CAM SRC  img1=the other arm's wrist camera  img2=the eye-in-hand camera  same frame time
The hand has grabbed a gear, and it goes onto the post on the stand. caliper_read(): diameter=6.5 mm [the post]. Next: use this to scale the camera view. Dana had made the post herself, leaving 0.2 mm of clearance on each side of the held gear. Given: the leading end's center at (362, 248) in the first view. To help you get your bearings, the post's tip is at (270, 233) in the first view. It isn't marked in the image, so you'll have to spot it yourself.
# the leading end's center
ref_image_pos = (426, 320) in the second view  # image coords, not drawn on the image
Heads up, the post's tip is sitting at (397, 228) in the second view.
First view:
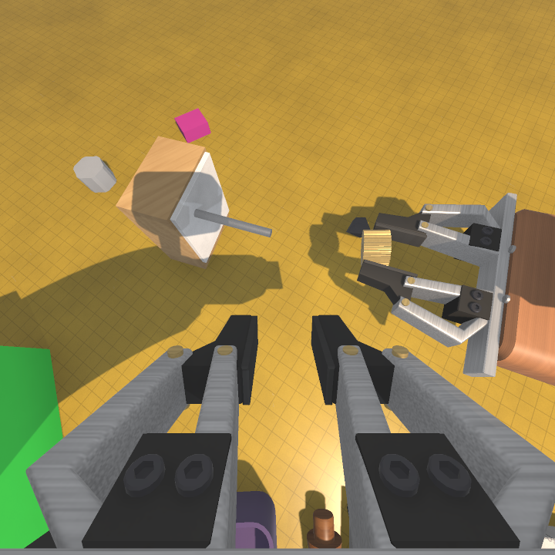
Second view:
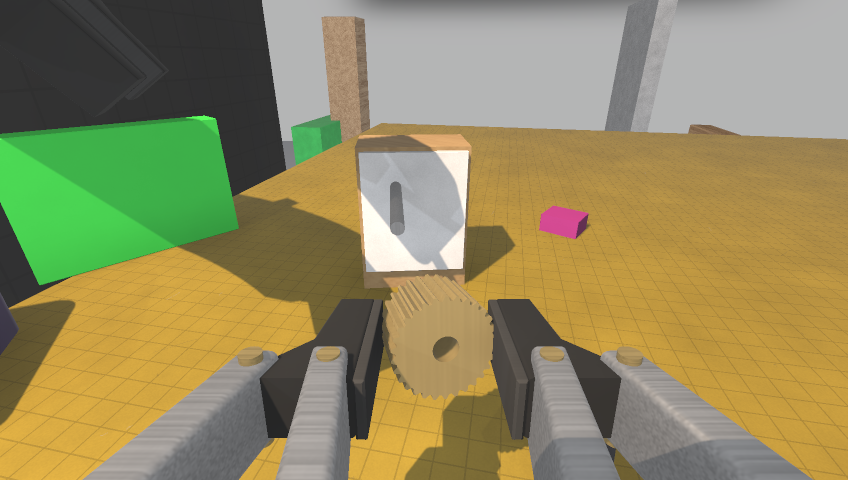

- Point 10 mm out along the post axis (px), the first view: (283, 236)
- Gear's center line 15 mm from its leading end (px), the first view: (384, 248)
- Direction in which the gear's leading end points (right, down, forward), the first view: [-0.97, -0.04, 0.24]
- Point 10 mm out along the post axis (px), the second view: (398, 238)
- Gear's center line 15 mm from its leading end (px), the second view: (443, 344)
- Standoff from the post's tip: 67.9 mm
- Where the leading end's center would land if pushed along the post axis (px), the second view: (413, 226)
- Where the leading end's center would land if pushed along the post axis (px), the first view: (273, 225)
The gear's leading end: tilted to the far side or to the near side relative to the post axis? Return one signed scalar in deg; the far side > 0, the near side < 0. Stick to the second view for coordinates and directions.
11
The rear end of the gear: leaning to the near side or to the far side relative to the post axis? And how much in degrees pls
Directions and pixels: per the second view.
Near side, 11°
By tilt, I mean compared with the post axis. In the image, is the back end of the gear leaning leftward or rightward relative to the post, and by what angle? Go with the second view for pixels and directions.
Rightward, 11°
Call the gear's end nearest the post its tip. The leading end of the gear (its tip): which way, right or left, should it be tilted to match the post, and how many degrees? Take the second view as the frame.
Right, 11°
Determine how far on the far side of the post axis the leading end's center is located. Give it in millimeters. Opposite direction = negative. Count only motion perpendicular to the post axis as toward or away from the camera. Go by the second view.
-0.1
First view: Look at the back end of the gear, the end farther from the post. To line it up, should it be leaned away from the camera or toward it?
Away
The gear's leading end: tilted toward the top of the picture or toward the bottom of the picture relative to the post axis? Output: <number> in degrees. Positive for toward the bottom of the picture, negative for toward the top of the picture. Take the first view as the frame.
15
